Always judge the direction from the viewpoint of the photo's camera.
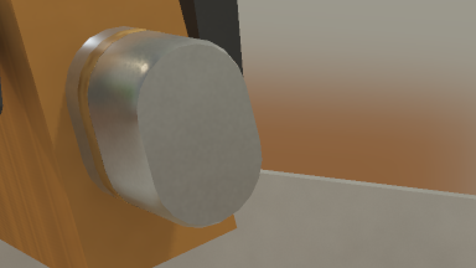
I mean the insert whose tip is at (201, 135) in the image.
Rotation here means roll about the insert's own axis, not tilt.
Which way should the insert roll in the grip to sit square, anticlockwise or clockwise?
Clockwise
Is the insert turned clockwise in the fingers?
No
